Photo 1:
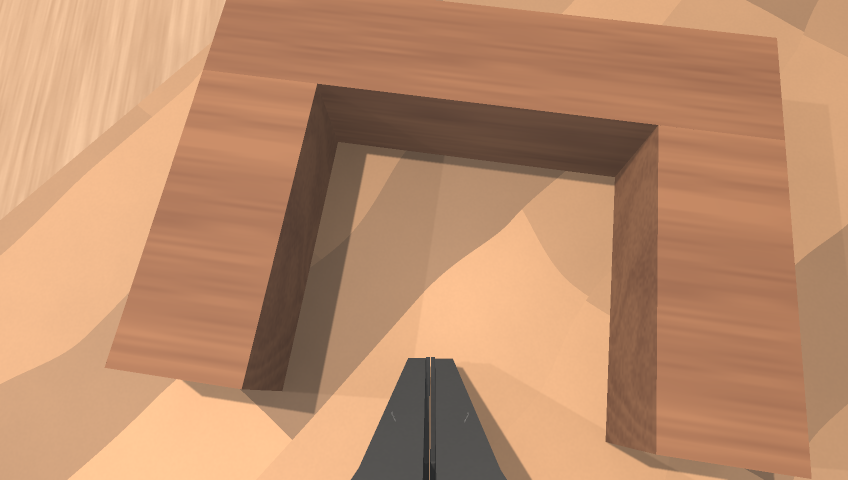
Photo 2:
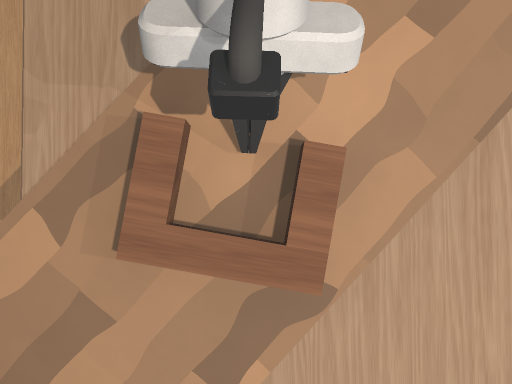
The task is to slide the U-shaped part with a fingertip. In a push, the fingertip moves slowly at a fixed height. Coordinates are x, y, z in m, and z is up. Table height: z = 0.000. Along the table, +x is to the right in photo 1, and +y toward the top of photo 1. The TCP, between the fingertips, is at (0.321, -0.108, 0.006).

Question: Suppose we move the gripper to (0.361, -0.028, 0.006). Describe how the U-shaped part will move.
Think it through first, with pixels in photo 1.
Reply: The push goes from (430, 367) to (567, 83).
In photo 1, it goes mostly up.
The center of mass is at (474, 172). Projected to the push's height, it's at (471, 185).
The push's line passes right of the center of mass.
Pushing up, right of the center of mass, turns it counterclockwise.
Answer: It slides, and turns counterclockwise by about 10° (seen from above).
